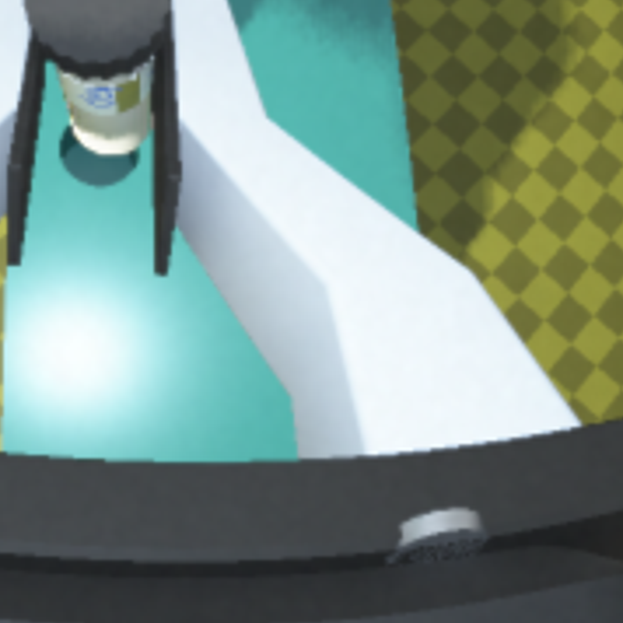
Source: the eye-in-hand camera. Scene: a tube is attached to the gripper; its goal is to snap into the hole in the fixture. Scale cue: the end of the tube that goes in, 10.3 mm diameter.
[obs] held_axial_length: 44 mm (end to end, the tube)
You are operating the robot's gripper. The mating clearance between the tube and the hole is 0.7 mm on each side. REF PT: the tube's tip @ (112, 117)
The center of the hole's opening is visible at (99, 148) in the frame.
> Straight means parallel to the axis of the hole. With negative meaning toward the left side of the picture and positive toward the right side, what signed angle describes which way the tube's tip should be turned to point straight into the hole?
-4°
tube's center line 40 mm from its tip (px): (98, 10)
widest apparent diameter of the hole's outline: 81 px
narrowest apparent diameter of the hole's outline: 76 px
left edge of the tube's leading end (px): (76, 118)
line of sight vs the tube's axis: 14°
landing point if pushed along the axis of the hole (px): (107, 148)
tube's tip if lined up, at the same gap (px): (103, 117)
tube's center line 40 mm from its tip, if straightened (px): (129, 14)
